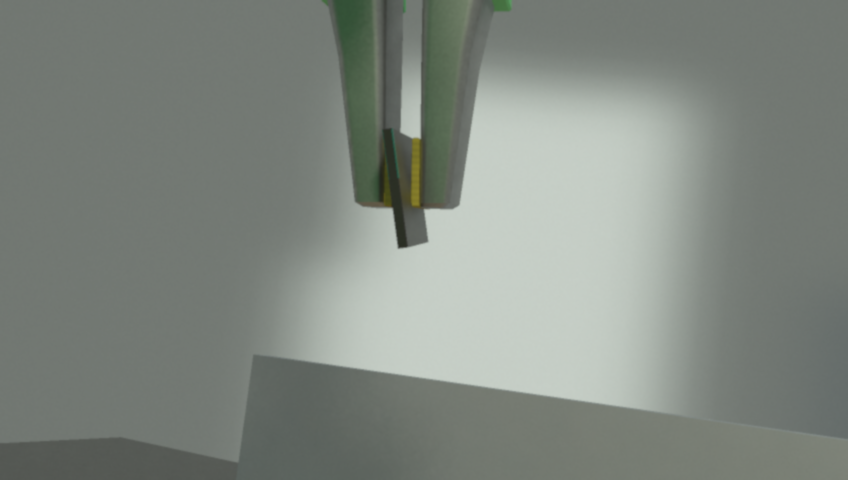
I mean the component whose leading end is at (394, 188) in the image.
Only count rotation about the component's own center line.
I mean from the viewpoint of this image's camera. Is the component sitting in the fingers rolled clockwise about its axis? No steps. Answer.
No

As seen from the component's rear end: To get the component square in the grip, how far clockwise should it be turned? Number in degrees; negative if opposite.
-8.5

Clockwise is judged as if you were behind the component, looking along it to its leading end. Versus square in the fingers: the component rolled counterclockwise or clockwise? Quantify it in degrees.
8.5° clockwise
